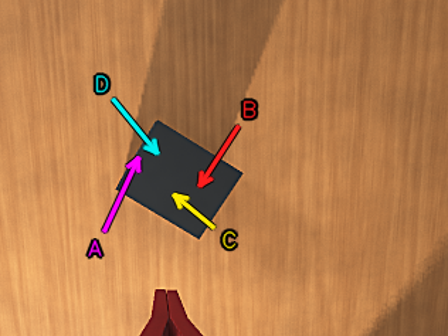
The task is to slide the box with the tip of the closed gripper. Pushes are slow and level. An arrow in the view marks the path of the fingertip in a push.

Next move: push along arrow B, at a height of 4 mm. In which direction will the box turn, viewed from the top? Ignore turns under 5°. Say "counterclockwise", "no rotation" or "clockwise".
clockwise

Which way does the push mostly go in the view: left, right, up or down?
down

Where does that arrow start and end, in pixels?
From (237, 126) to (200, 185)
